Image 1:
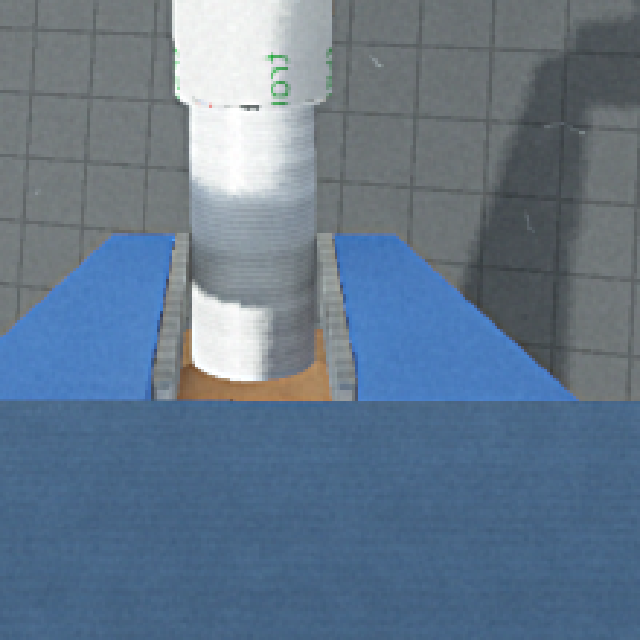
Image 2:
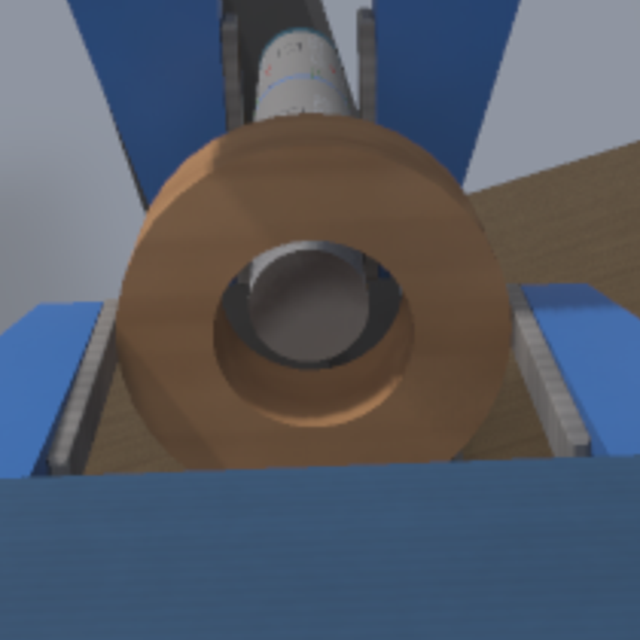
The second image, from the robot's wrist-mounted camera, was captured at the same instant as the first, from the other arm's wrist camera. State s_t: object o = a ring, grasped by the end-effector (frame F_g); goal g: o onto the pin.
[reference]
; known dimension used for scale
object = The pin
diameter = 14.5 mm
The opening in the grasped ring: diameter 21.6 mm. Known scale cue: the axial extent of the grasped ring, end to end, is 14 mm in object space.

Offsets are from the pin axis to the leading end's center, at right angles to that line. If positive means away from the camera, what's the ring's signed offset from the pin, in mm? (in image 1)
-3.5 mm
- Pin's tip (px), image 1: (254, 356)
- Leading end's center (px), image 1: (257, 387)
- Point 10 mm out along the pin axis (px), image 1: (254, 437)
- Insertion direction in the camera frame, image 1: [-0.01, -0.99, -0.12]
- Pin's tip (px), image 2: (308, 306)
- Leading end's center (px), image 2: (311, 286)
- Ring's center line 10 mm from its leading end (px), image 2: (313, 321)
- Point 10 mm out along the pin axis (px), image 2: (310, 341)
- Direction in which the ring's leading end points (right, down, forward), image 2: [0.00, -0.25, 0.97]
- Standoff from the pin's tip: 2.3 mm
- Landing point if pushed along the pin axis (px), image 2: (311, 278)
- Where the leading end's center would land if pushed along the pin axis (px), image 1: (257, 367)
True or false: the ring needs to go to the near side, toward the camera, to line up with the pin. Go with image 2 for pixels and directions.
False
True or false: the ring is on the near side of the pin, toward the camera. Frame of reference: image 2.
True
